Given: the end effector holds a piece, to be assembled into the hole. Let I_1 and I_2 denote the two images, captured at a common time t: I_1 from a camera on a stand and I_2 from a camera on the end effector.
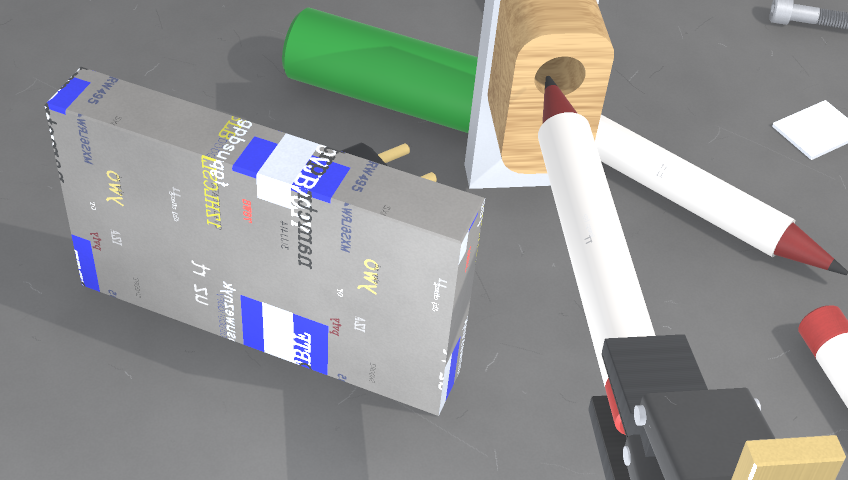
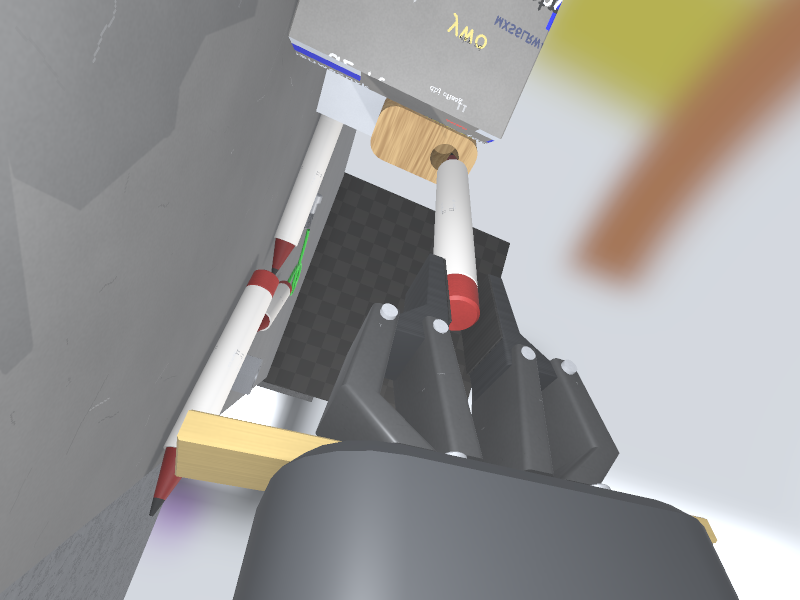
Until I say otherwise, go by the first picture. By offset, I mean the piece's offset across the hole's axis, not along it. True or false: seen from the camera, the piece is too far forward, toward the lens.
True
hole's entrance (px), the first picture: (560, 76)
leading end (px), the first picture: (548, 77)
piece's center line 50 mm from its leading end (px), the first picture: (578, 183)
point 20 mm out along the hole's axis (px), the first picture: (571, 116)
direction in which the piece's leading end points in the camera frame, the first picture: [-0.12, -0.73, 0.67]
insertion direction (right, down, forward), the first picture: [-0.12, -0.73, 0.67]
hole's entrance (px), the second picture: (444, 158)
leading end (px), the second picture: (451, 154)
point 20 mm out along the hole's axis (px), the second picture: (444, 172)
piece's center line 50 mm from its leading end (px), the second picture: (452, 194)
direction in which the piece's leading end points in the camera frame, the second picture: [0.09, -0.67, 0.74]
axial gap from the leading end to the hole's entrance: 3.1 mm
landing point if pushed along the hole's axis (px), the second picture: (451, 152)
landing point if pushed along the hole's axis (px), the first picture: (546, 71)
